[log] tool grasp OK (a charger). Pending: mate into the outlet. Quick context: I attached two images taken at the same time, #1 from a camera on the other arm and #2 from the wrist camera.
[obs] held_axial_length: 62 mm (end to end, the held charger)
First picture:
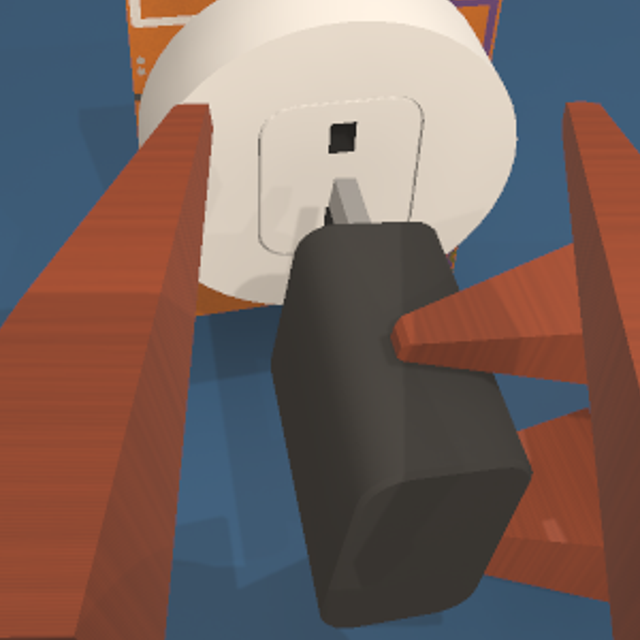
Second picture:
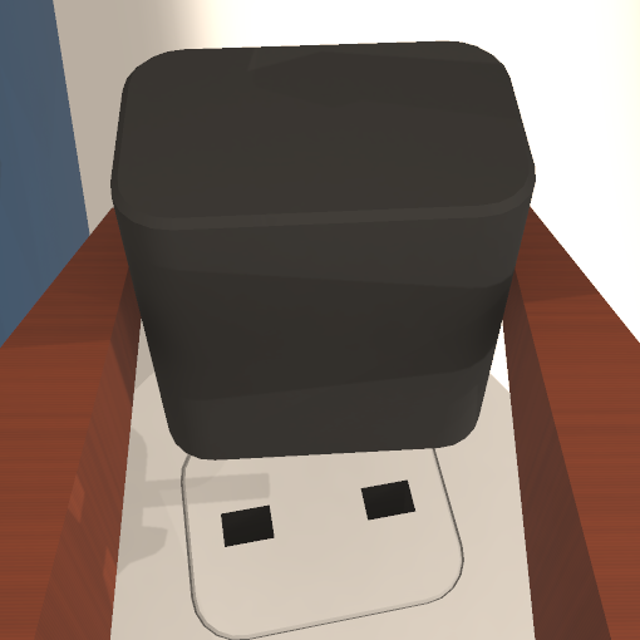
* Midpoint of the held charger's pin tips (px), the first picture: (330, 232)
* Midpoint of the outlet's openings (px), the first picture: (339, 179)
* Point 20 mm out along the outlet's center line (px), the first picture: (362, 252)
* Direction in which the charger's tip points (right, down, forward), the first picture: [-0.27, -0.60, 0.75]
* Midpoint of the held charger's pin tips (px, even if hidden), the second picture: (322, 431)
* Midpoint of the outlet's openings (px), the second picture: (318, 512)
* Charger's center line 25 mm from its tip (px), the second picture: (322, 335)
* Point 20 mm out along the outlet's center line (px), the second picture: (317, 451)
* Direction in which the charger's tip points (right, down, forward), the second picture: [-0.01, 0.67, 0.74]
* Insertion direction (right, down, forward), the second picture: [-0.01, 0.67, 0.74]
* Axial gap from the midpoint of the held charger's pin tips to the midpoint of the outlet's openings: 15.6 mm
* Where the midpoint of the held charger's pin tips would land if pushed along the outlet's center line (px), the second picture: (322, 479)
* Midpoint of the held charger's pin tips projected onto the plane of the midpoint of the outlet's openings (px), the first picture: (314, 176)
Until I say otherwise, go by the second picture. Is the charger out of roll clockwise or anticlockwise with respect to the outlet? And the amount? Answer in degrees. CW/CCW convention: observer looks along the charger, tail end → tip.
7.4° clockwise
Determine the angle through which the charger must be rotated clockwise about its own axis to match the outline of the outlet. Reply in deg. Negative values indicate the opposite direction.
-7.4
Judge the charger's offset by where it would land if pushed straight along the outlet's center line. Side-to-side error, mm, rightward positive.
0.7 mm
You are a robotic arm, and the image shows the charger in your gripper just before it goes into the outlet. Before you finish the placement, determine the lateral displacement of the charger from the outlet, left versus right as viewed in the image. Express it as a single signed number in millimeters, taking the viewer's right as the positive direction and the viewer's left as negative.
+0.7 mm
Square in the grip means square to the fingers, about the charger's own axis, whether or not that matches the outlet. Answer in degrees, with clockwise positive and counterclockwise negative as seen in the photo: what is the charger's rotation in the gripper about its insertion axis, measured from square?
-2.8°
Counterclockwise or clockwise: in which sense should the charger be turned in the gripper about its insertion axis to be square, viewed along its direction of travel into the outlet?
Clockwise
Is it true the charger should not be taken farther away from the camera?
Yes
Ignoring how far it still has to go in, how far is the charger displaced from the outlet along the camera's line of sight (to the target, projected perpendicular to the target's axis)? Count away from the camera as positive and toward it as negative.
+5.4 mm
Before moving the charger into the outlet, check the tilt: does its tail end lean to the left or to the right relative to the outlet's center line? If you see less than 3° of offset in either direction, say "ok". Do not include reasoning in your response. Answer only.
ok
